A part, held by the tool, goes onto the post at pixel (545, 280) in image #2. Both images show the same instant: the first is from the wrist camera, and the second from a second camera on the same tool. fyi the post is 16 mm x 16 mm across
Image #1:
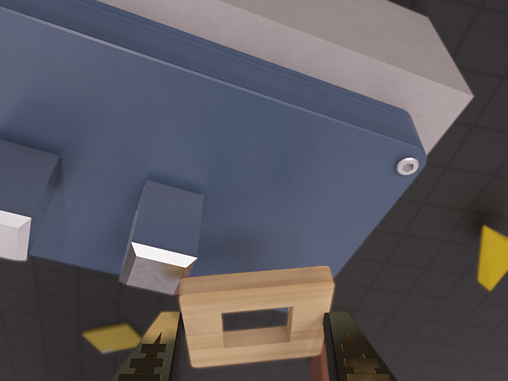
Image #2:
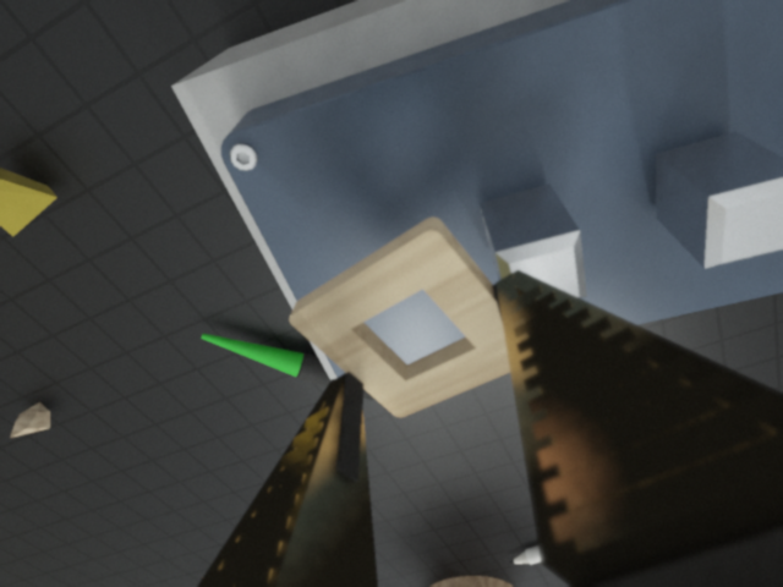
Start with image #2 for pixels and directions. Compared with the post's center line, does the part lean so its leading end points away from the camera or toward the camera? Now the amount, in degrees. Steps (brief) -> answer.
Leading end at (415, 322)
10 mm back along its center line: (411, 358)
If it were straight, that would be at (417, 357)
The difference has a component of 0.5 px away from the camera
At about 4.14 px/mm, that's 0.5 / 4.14 = 0.1 mm
Its tail end leans asin(0.1 / 10) = 1° that way, so its leading end points toward the camera
=> toward, 1°

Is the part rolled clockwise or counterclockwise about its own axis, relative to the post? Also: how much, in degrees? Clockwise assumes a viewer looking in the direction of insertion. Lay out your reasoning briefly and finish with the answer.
Across its leading end, its midline runs from (349, 356) to (491, 282)
Matched to the post, that would run from (334, 336) to (504, 307)
So it's rolled about 21° counterclockwise
=> counterclockwise, 21°

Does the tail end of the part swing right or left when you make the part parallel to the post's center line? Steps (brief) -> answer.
Leading end at (415, 322)
10 mm back along its center line: (411, 358)
If it were straight, that would be at (417, 357)
The difference has a component of 6.1 px left
At about 5.43 px/mm, that's 6.1 / 5.43 = 1.1 mm
Its tail end leans asin(1.1 / 10) = 6° that way, so its leading end points right
=> right
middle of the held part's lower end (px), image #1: (255, 311)
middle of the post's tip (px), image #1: (155, 276)
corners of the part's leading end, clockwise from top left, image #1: (178, 277), (330, 264), (317, 339), (191, 351)
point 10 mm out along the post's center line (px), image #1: (149, 311)
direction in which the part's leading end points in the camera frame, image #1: [-0.11, -0.70, 0.70]
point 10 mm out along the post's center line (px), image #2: (559, 312)
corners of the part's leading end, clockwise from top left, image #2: (291, 303), (435, 212), (539, 341), (400, 402)
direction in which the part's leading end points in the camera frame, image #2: [0.11, -0.61, 0.78]
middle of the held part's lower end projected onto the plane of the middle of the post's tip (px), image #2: (414, 311)
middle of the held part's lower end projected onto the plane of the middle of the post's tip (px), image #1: (255, 299)
